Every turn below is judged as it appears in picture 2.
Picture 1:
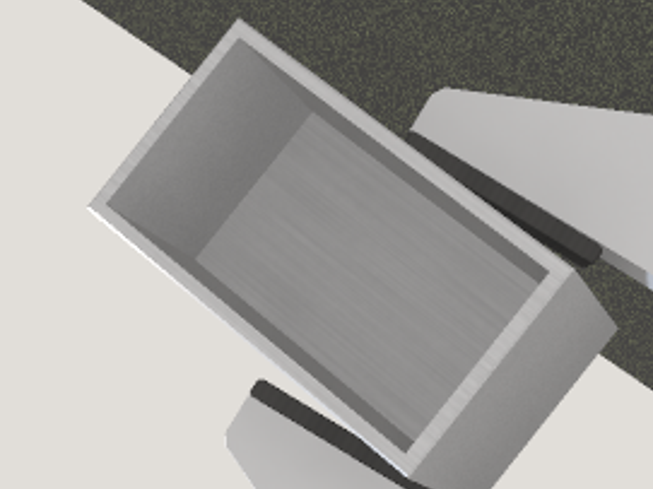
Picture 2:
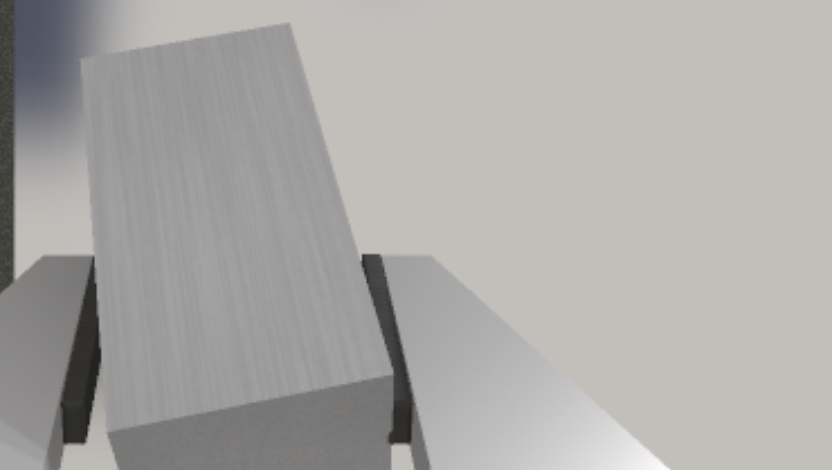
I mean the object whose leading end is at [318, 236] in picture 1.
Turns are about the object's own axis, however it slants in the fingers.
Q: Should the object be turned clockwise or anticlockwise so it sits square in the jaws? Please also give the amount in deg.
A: clockwise, 9 degrees
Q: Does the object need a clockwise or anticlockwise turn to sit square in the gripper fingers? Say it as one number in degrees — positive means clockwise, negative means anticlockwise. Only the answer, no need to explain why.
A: 9
